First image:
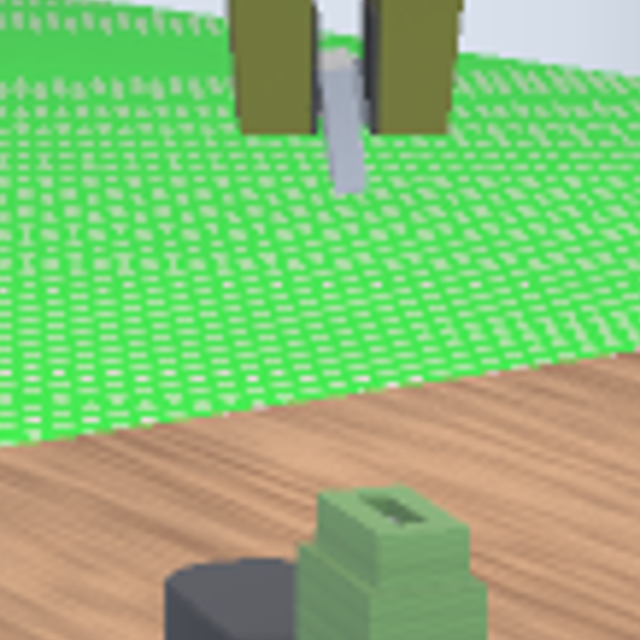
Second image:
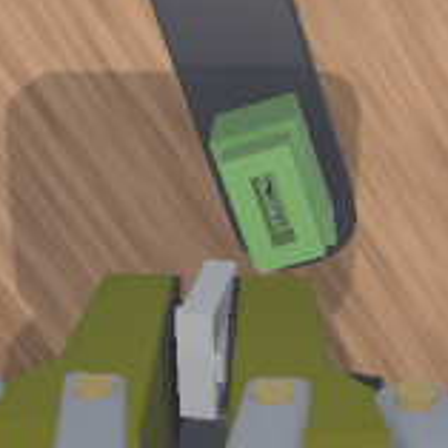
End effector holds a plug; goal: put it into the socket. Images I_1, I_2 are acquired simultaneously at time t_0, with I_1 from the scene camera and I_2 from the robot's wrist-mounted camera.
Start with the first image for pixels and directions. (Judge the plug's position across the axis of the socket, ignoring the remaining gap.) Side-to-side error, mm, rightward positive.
-7.2 mm
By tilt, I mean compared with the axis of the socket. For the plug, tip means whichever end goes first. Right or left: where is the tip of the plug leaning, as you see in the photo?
right
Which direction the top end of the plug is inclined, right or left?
It is inclined to the left.
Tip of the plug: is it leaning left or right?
Right.
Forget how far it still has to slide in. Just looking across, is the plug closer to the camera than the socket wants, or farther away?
farther away
